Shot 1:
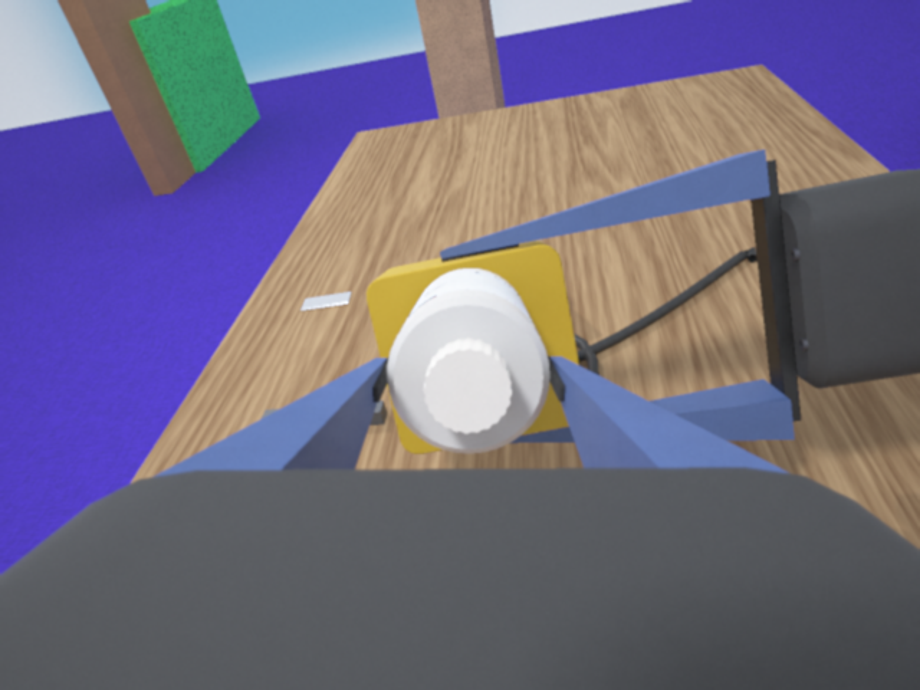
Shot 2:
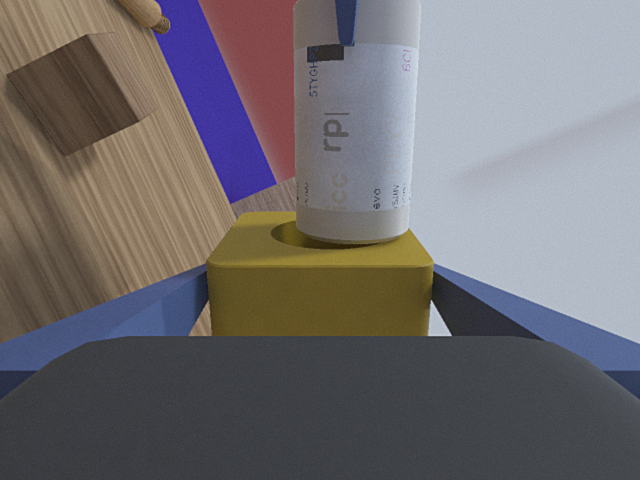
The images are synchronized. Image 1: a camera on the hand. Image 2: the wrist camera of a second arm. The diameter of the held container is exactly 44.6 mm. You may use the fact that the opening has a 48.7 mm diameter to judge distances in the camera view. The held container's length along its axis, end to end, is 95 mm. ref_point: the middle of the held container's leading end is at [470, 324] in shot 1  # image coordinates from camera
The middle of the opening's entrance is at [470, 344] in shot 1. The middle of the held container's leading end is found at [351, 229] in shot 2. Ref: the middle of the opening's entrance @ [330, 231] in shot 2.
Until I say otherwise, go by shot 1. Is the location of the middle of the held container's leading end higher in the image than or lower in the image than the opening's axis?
Higher

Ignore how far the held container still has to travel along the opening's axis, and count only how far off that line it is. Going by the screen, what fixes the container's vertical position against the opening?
Bring it lower

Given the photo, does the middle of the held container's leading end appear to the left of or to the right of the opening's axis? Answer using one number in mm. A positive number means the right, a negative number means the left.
0

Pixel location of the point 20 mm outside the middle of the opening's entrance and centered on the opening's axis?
[470, 356]

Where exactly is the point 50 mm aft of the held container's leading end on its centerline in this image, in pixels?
[469, 352]

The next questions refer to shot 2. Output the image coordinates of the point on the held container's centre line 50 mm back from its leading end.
[354, 99]

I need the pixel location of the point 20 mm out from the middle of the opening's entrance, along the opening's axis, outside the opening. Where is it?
[330, 182]

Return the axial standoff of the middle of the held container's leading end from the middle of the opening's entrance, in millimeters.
1 mm

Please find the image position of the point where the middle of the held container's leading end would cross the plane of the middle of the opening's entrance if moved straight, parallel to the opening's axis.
[351, 232]

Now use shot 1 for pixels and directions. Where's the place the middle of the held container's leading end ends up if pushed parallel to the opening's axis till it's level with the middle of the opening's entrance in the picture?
[470, 323]
